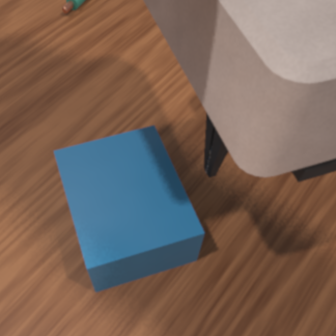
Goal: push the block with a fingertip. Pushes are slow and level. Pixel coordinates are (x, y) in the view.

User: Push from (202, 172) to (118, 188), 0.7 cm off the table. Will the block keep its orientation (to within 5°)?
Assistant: No.
